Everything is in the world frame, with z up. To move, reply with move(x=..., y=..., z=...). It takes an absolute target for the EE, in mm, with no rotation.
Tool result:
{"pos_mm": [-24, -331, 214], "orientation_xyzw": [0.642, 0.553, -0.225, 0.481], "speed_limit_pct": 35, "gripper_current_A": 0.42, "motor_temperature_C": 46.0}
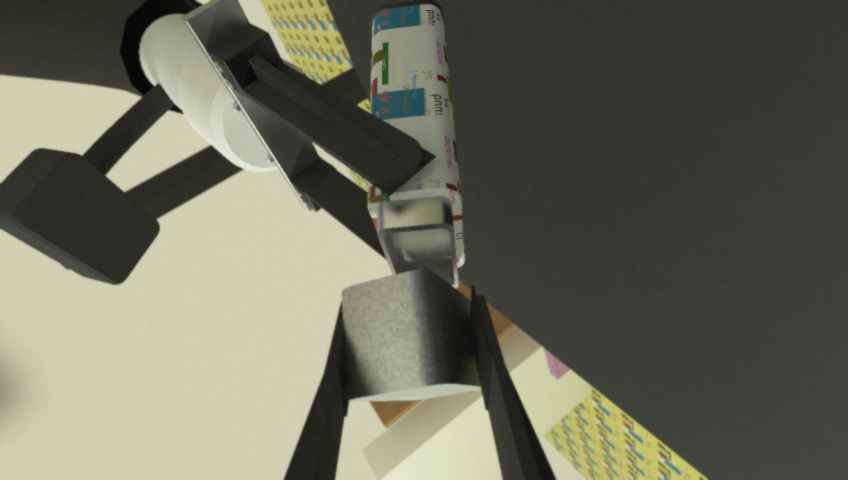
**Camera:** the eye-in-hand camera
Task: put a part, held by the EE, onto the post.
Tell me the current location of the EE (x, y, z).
[-24, -331, 214]
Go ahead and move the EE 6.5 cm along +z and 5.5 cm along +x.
move(x=31, y=-331, z=279)
